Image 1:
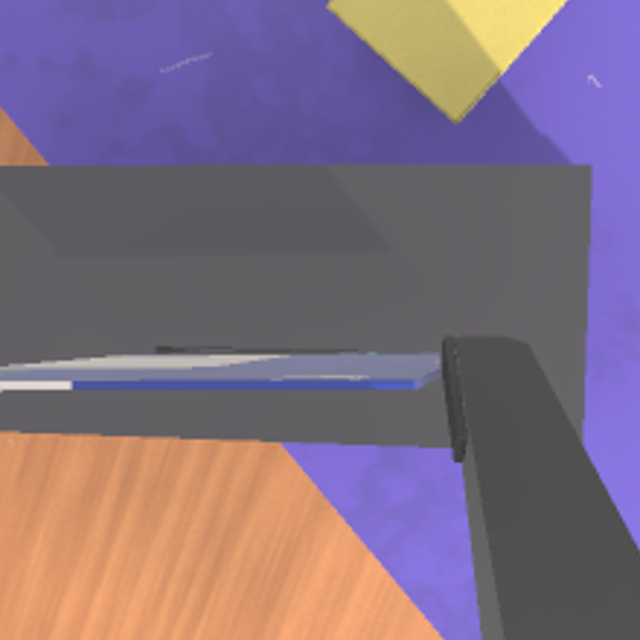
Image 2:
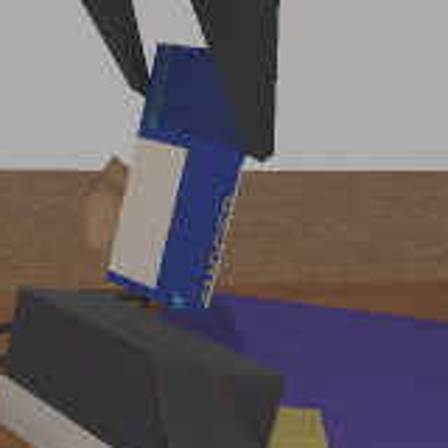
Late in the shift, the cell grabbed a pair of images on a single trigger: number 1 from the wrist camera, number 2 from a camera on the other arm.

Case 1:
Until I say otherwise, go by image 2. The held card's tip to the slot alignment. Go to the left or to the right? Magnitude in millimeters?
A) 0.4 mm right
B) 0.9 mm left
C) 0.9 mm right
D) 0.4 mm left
C

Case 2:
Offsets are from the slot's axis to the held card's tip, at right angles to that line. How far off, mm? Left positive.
0.9 mm

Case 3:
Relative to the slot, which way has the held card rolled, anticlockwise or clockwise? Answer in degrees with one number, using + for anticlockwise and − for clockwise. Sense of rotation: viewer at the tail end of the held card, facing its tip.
2

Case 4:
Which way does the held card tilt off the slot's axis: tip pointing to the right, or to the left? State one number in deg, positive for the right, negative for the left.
0
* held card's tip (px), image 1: [294, 357]
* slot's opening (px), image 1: [317, 354]
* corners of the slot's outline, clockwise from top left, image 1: [161, 346], [479, 354], [479, 361], [161, 354]
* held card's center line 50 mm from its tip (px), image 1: [213, 370]
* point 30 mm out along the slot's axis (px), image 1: [280, 359]
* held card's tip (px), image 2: [152, 299]
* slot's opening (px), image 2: [145, 336]
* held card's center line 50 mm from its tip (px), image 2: [185, 158]
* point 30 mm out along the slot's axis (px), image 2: [165, 255]
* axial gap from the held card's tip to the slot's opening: 13.6 mm
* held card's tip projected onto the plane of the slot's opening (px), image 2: [143, 335]
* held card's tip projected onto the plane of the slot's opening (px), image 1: [310, 354]
